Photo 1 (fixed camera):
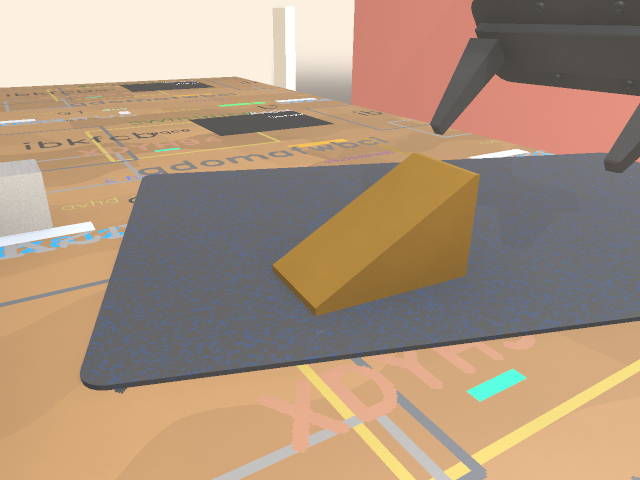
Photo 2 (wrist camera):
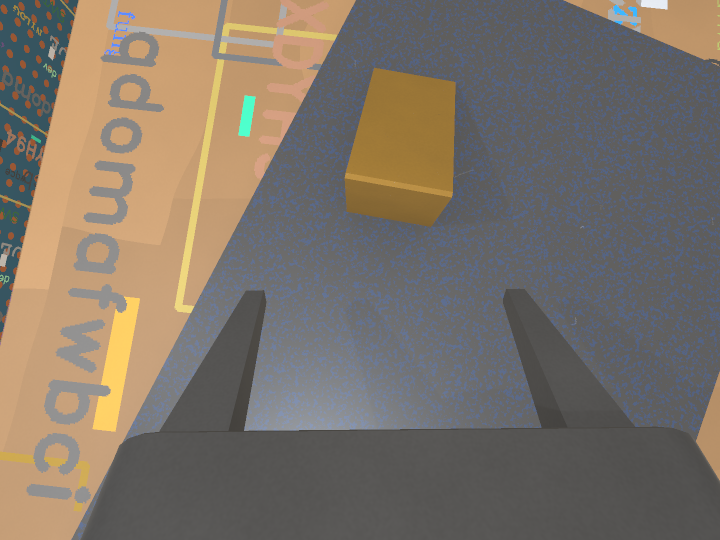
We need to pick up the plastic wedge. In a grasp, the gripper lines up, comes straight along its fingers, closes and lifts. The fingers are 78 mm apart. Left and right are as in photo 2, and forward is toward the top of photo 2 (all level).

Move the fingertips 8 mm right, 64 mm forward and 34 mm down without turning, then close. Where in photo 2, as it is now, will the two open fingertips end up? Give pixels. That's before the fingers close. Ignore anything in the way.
[305, 152] and [489, 152]

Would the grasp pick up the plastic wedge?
Yes

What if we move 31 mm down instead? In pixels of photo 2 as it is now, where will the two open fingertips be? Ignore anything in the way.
[280, 302] and [478, 301]

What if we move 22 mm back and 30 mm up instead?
[237, 375] and [549, 372]

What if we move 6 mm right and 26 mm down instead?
[294, 301] and [497, 300]

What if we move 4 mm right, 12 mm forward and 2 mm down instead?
[280, 260] and [513, 259]
